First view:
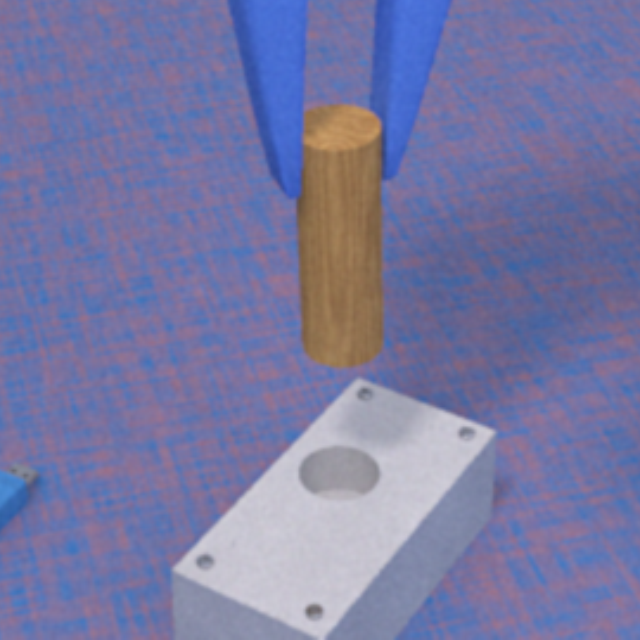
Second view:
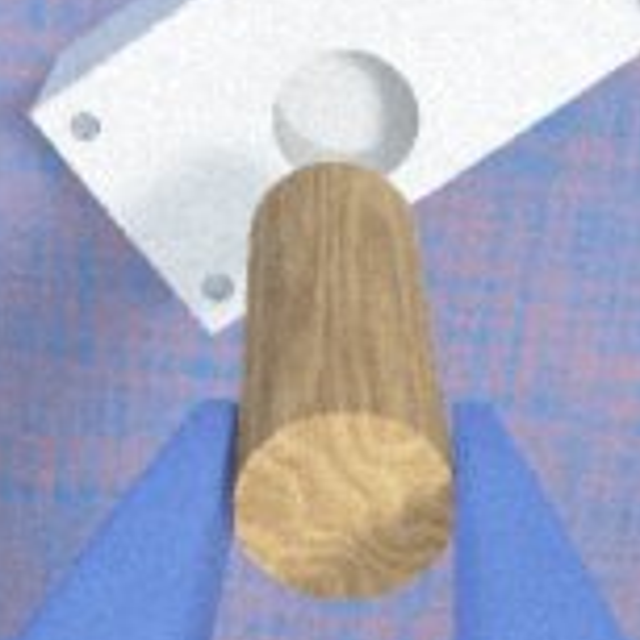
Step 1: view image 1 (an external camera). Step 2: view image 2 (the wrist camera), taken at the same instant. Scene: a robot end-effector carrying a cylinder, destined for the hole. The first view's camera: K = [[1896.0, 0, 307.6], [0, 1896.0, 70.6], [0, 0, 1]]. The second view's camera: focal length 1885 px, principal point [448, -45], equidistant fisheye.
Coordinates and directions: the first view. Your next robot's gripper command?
Move the cylinder 0.5 mm to the left and 0.8 mm nearer to the camera. Then push it straight in.
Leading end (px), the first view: [342, 341]
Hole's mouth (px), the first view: [339, 472]
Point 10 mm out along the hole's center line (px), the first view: [339, 440]
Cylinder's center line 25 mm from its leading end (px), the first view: [340, 253]
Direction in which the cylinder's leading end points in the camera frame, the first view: [0.03, 0.87, 0.50]
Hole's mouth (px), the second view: [345, 119]
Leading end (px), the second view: [333, 239]
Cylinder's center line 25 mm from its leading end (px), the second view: [337, 336]
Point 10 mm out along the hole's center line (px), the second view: [344, 146]
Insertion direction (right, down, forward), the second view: [-0.04, -0.26, 0.97]
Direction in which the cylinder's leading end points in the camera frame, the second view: [-0.07, -0.26, 0.96]
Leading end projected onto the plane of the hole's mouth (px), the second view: [339, 123]
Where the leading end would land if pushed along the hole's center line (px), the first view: [341, 470]
